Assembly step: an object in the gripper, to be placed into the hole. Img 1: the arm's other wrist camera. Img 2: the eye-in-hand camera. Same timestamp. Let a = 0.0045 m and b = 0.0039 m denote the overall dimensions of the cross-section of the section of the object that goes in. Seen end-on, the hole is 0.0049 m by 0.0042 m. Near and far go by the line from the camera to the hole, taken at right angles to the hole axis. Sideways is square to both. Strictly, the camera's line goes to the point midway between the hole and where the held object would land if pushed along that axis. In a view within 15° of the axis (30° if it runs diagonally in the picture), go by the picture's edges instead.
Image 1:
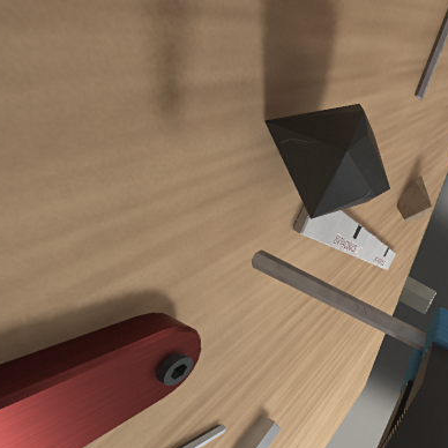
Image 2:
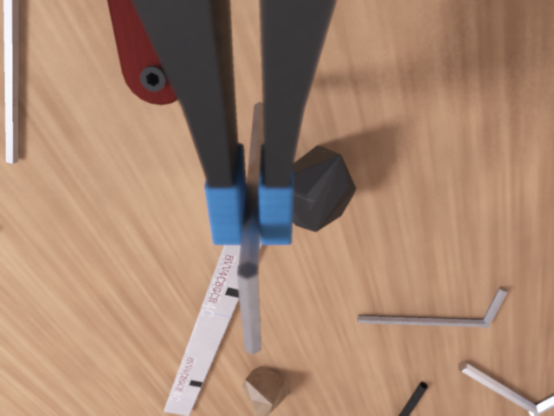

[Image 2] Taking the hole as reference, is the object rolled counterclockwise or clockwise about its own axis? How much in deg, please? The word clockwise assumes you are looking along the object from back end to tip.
0.0 degrees
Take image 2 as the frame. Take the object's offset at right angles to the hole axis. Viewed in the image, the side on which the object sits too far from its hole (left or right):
Right
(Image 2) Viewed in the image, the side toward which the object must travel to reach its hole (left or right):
Left
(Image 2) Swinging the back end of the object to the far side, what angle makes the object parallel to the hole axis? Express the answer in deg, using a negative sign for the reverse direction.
-9.0
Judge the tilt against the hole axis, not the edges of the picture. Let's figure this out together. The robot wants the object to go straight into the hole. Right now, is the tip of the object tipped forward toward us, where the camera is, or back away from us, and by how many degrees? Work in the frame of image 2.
Forward toward us, 9.0 degrees.
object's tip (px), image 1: (256, 258)
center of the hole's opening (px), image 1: (179, 371)
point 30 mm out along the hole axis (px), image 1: (285, 425)
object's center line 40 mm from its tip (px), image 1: (414, 337)
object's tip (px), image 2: (259, 107)
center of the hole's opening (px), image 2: (152, 79)
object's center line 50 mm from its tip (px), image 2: (253, 204)
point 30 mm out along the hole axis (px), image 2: (128, 107)
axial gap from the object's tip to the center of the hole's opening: 9.1 mm
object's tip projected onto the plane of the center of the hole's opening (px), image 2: (259, 99)
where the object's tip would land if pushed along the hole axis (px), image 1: (219, 237)
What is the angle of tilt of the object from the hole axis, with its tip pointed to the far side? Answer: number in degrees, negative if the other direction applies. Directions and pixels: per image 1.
-8.2
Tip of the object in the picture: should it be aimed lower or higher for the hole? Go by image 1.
higher
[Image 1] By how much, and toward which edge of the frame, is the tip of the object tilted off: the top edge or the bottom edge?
4.0° toward the bottom edge
